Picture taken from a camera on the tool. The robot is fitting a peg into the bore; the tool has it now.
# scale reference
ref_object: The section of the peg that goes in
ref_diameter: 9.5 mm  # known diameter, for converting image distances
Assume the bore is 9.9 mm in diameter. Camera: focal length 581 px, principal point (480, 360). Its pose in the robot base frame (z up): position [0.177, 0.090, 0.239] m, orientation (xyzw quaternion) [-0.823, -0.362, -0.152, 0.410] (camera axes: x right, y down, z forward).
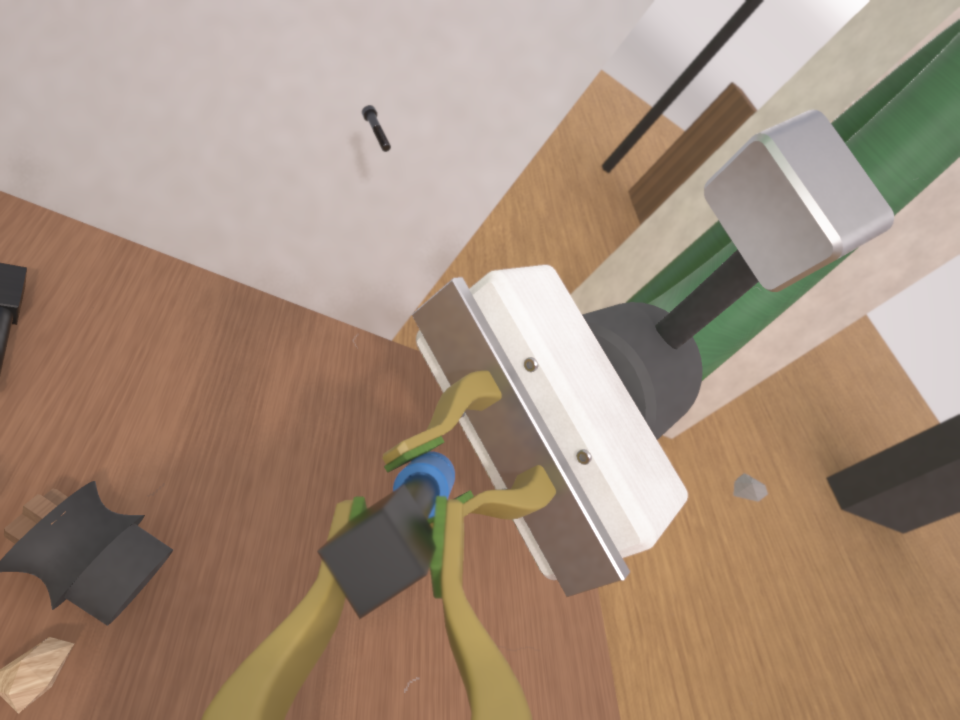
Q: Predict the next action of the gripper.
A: It's lined up and straight, so slide it straight in.

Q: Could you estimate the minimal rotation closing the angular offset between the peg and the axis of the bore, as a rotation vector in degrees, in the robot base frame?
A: [0, 0, 0]

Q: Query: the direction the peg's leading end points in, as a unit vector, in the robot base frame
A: [0.00, 0.78, -0.63]

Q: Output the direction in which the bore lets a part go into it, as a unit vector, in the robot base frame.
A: [0.00, 0.78, -0.63]
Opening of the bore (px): (420, 491)
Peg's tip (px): (419, 493)
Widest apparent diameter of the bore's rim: 39 px
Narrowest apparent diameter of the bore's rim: 38 px
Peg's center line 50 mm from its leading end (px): (380, 550)
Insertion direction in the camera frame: [0.02, 0.04, 1.00]
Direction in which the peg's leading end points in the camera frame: [0.02, 0.04, 1.00]
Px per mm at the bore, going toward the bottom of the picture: 4.0
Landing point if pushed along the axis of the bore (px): (420, 491)
